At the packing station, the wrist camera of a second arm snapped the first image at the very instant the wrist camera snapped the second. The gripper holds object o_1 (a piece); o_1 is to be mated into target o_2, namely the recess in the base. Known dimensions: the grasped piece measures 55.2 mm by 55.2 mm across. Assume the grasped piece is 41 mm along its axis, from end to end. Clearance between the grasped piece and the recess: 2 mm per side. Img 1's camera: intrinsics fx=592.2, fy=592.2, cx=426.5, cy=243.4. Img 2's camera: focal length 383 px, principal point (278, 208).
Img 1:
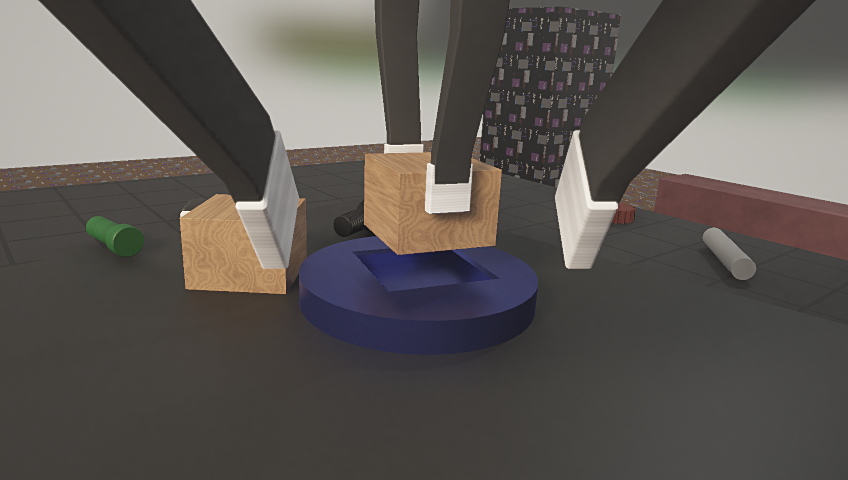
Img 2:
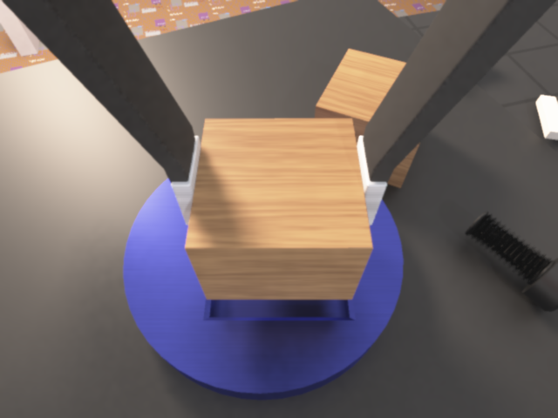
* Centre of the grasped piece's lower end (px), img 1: (426, 234)
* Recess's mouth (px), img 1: (422, 264)
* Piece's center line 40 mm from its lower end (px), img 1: (430, 162)
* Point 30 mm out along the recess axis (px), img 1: (425, 212)
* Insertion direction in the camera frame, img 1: [-0.05, 0.95, 0.31]
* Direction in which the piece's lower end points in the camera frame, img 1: [-0.05, 0.95, 0.31]
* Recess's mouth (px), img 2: (279, 252)
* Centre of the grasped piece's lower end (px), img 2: (279, 237)
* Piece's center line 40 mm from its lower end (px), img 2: (278, 176)
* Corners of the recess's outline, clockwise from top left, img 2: (220, 200), (338, 200), (350, 315), (208, 315)
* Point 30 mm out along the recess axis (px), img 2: (279, 217)
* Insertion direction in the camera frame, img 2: [0.00, 0.56, 0.83]
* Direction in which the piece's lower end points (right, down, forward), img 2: [0.00, 0.57, 0.82]
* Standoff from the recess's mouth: 17.4 mm
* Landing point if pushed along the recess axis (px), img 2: (279, 256)
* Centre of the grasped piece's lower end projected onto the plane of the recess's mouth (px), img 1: (425, 264)
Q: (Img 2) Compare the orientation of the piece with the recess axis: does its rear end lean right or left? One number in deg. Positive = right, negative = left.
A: 0
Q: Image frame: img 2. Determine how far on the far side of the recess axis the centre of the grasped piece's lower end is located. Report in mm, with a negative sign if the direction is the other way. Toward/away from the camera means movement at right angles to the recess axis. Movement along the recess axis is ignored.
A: -1.7
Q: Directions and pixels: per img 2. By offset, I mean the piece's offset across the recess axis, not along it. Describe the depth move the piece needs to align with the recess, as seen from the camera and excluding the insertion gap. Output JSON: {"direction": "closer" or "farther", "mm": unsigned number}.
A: {"direction": "farther", "mm": 1.7}
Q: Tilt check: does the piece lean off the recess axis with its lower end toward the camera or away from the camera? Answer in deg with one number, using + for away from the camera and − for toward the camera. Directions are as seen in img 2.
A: 0
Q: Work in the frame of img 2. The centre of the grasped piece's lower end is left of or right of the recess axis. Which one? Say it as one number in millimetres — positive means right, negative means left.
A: -0.1
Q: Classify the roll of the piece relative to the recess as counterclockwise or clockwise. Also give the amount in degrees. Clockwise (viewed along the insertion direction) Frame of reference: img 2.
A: 0°
